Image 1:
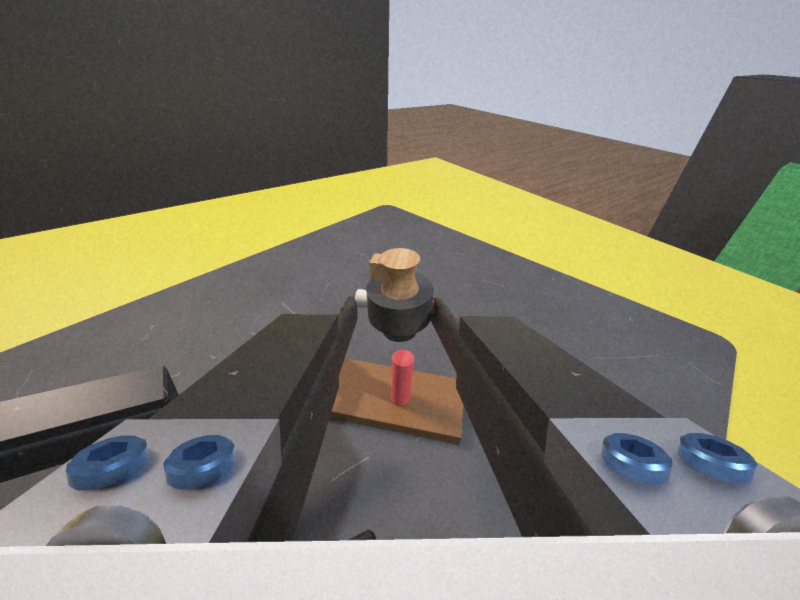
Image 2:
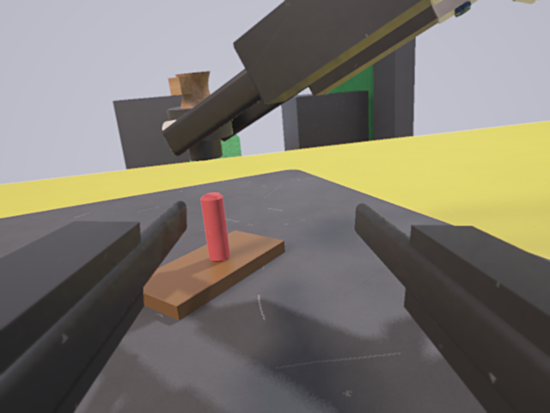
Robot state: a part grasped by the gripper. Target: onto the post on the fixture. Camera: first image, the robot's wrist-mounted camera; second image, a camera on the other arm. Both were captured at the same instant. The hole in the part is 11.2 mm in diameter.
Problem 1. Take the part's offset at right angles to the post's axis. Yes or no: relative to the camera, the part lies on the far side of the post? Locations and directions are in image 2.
No
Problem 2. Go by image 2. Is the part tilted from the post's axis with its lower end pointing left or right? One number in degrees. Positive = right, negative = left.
1.4
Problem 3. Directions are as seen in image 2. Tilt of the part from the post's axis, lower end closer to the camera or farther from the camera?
farther
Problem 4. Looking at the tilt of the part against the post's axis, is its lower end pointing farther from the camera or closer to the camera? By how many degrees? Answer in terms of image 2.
1.6 degrees farther
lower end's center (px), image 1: (399, 330)
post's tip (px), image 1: (403, 356)
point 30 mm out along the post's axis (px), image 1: (406, 306)
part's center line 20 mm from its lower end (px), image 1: (399, 293)
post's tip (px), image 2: (211, 195)
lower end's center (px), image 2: (206, 157)
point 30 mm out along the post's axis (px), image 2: (202, 130)
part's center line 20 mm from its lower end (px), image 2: (199, 112)
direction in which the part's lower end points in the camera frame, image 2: [0.10, 0.94, 0.32]
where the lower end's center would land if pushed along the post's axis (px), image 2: (211, 196)
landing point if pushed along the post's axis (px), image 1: (398, 358)
